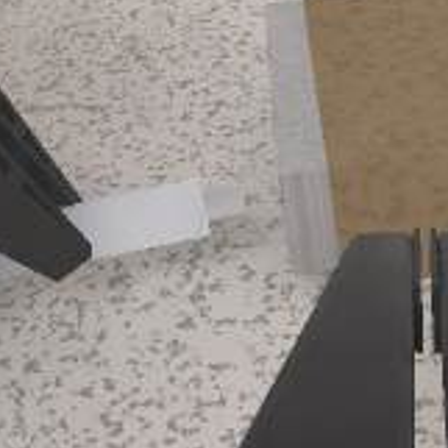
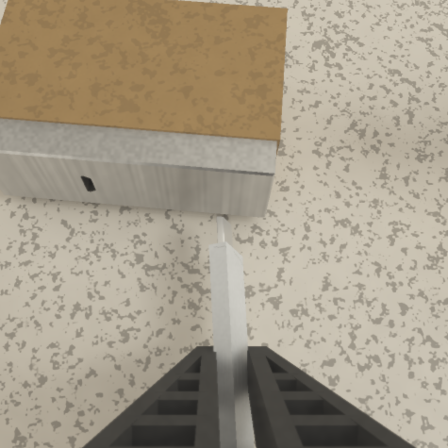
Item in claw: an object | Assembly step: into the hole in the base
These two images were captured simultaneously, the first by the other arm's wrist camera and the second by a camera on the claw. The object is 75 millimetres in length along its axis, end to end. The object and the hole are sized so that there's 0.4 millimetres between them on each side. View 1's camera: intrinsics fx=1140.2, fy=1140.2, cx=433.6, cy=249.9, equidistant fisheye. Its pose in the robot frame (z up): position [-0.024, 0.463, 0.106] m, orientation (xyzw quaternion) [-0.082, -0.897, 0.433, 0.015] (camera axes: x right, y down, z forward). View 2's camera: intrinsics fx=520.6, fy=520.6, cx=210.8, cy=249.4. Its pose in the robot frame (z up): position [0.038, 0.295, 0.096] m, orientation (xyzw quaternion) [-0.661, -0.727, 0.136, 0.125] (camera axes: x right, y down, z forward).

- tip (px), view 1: (243, 197)
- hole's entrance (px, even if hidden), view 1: (274, 105)
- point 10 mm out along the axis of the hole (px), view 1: (226, 111)
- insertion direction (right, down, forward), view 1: [0.99, -0.13, 0.10]
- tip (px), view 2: (224, 221)
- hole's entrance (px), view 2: (88, 184)
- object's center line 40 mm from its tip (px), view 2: (234, 402)
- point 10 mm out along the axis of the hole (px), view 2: (80, 222)
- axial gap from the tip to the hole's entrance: 7.0 mm
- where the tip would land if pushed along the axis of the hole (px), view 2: (227, 194)
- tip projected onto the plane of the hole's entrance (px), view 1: (282, 192)
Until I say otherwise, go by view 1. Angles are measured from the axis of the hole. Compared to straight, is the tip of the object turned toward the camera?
No
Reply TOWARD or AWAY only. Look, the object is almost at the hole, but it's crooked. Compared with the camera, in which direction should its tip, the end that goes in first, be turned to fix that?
TOWARD
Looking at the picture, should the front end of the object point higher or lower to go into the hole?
lower
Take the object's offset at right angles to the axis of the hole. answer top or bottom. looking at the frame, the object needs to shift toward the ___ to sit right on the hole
top
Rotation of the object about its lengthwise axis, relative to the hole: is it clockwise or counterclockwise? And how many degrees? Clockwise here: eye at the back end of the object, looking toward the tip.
counterclockwise, 23.8°
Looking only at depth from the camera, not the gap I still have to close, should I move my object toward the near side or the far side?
Toward the far side.
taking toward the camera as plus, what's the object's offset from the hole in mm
+28.3 mm
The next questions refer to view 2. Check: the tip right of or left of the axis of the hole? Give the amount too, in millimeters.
right, 32.3 mm
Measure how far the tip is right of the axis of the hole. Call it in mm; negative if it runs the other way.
32.3
